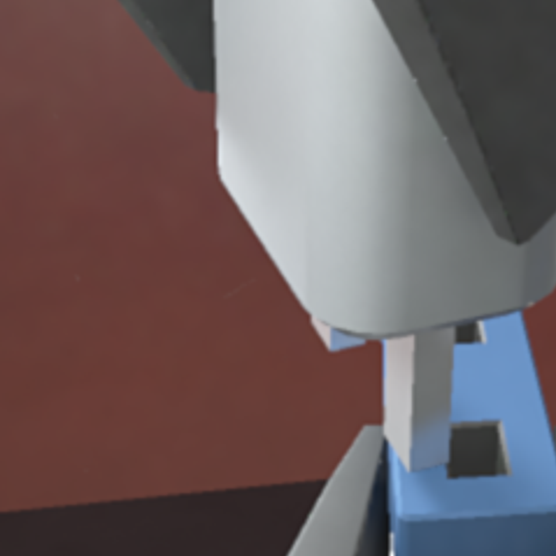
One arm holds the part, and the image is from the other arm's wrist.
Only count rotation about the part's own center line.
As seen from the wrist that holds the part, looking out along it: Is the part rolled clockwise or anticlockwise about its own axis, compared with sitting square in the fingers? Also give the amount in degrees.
20 degrees clockwise

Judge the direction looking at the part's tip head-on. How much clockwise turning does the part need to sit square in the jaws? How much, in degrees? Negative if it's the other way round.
20

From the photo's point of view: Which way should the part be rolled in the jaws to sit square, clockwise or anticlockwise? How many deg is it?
20 degrees anticlockwise
